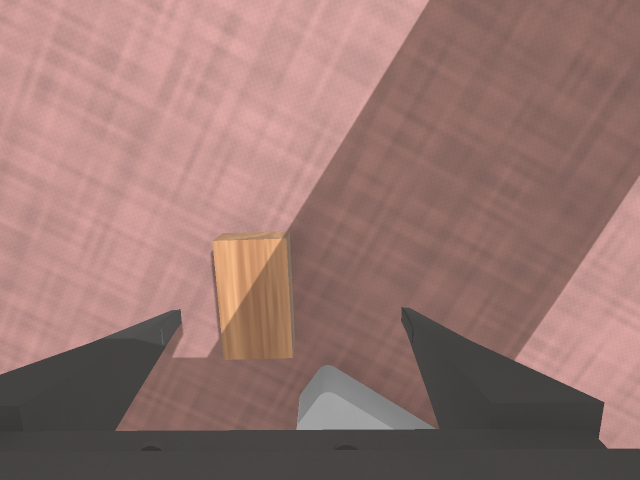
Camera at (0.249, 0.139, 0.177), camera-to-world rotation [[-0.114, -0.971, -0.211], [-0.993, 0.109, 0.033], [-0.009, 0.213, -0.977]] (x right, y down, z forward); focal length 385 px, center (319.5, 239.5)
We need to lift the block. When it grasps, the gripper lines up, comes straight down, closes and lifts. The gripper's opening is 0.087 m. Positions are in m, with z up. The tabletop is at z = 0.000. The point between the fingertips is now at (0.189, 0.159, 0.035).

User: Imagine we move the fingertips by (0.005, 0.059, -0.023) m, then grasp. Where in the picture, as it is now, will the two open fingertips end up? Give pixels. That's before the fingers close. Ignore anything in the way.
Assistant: (70, 298) and (260, 296)

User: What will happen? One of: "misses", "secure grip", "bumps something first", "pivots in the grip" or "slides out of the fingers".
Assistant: bumps something first
